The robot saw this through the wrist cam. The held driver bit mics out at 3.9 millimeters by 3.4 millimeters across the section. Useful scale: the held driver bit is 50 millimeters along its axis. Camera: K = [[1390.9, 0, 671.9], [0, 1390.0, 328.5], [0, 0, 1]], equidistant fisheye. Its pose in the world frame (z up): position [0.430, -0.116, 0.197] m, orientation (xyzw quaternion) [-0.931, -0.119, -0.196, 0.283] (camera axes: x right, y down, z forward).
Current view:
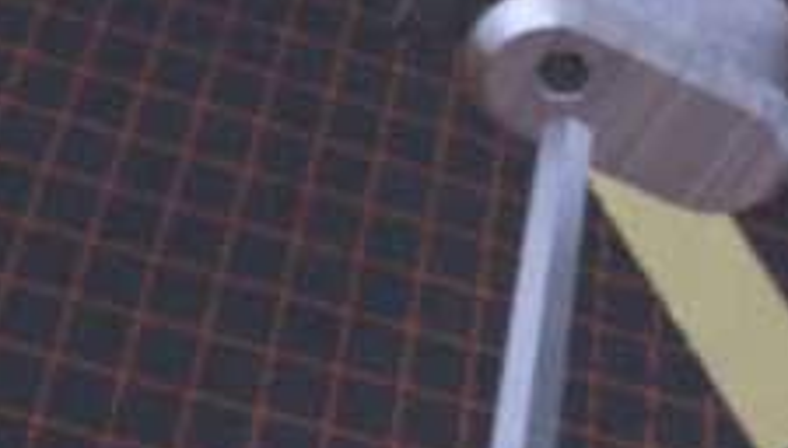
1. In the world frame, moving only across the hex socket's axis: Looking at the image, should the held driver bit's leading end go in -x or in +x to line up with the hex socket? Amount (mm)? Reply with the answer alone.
1 mm -x
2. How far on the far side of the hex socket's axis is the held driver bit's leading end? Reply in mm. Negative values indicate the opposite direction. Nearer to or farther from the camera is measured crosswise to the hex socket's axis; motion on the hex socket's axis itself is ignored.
0
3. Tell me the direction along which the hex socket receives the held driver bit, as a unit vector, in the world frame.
[0.00, 0.98, -0.18]
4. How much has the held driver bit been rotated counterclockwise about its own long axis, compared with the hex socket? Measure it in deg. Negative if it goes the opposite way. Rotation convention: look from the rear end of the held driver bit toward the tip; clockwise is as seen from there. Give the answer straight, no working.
22
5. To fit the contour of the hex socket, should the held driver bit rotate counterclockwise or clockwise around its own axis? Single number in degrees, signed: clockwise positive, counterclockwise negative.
22
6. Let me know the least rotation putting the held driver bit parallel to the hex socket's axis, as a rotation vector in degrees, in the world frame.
[0, 0, 0]
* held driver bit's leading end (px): [567, 136]
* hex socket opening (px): [563, 74]
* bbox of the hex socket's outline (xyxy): [536, 53, 591, 95]
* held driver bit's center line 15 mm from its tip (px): [546, 284]
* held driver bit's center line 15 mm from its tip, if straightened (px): [546, 284]
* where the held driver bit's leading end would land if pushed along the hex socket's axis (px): [575, 80]
